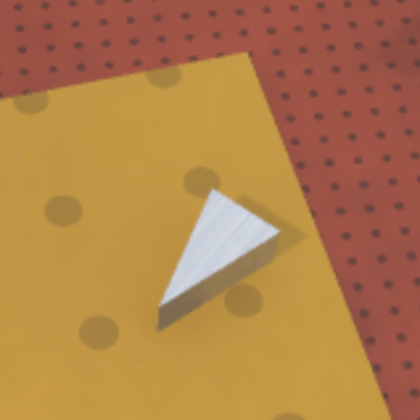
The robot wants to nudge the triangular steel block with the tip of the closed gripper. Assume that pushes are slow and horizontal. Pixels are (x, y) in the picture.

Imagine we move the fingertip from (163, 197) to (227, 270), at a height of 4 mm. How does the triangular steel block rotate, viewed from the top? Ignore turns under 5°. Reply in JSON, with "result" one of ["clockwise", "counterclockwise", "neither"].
{"result": "clockwise"}
